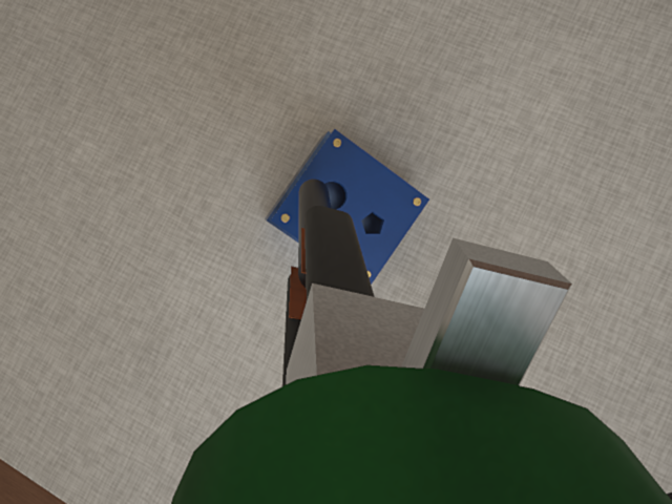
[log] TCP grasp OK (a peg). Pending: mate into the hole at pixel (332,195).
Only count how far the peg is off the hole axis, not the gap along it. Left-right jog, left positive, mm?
-12.6 mm

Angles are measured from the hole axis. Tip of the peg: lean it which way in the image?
Left

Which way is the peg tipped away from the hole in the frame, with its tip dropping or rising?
rising

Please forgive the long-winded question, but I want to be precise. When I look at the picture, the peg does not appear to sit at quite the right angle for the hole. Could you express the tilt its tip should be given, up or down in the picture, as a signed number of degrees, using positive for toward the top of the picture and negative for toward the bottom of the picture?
-19°
